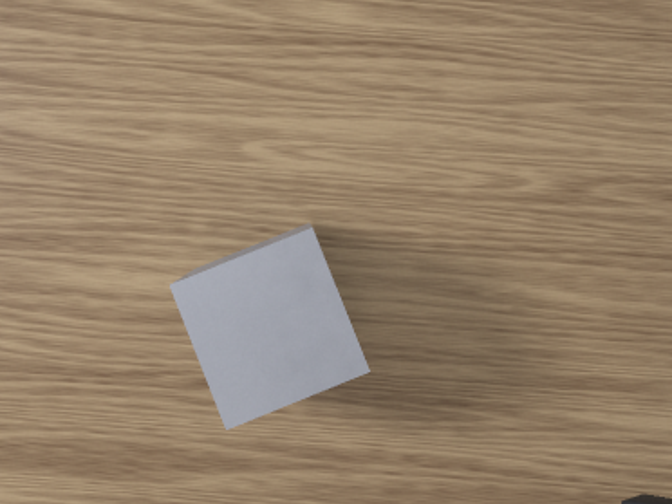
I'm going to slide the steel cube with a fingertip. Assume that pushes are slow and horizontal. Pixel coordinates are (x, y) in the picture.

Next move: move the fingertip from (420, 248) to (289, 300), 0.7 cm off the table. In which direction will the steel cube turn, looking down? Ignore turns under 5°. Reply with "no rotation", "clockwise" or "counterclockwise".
no rotation

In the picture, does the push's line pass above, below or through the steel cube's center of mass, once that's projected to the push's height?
Through it
